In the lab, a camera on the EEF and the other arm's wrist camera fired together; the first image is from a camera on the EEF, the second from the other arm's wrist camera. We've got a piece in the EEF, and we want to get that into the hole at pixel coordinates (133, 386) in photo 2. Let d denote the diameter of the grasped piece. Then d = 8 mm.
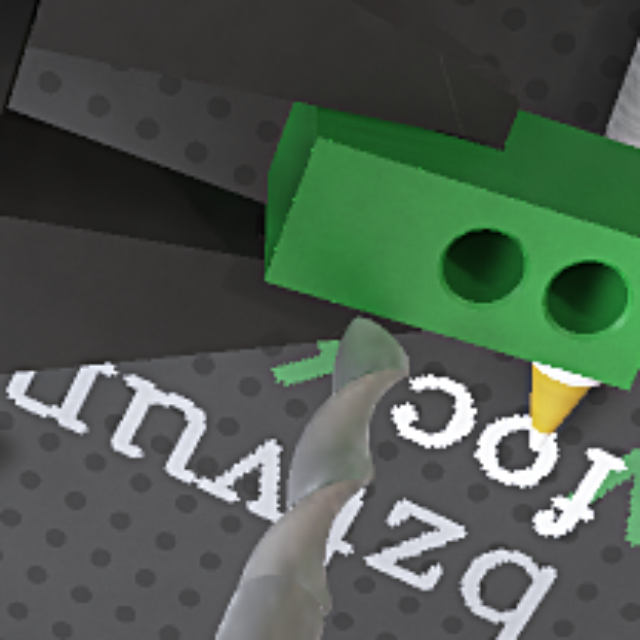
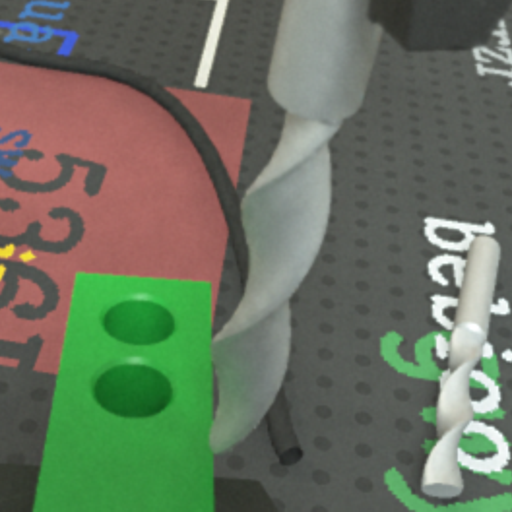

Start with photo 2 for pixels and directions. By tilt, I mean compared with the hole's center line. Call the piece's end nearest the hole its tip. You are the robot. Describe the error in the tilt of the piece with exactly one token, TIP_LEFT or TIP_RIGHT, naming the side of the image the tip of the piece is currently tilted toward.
TIP_LEFT
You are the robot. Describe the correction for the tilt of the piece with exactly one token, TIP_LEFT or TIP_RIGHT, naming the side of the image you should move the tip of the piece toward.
TIP_RIGHT
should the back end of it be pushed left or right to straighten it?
left
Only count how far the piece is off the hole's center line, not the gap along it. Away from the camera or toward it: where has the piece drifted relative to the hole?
Toward it
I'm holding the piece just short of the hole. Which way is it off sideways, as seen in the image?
Right.
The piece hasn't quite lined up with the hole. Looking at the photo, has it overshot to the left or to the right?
It has overshot to the right.
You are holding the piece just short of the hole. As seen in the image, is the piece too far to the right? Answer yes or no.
Yes
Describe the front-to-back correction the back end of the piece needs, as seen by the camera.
Leaning away from the camera
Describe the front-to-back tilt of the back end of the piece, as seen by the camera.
Leaning toward the camera
